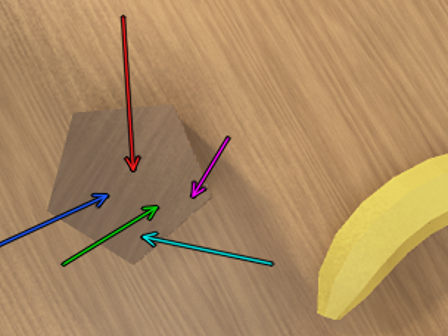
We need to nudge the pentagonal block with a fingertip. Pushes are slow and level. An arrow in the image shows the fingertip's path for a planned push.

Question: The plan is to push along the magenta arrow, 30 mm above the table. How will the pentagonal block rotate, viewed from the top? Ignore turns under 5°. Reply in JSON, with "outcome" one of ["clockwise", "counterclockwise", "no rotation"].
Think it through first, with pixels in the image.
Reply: The push goes from (228, 138) to (193, 195).
In the image, it goes mostly down.
The center of mass is at (134, 178).
The push's line passes right of the center of mass.
Pushing down, right of the center of mass, turns it clockwise.
Answer: {"outcome": "clockwise"}
